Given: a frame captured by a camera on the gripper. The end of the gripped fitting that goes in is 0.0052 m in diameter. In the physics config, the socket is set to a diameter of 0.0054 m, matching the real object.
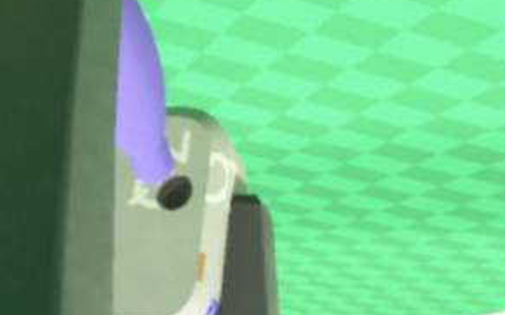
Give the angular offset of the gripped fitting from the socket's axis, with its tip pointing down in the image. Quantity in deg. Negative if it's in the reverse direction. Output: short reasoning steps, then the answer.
Tip at (154, 166)
10 mm back along its center line: (139, 131)
If it were straight, that would be at (138, 145)
The difference has a component of 14.8 px up in the image
At about 7.93 px/mm, that's 14.8 / 7.93 = 1.9 mm
Its rear end leans asin(1.9 / 10) = 11° that way, so its tip points down in the image
Answer: +11
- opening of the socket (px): (173, 191)
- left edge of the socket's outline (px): (154, 191)
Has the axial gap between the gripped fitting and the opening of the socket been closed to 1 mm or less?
no
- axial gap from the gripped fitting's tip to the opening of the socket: 13.1 mm
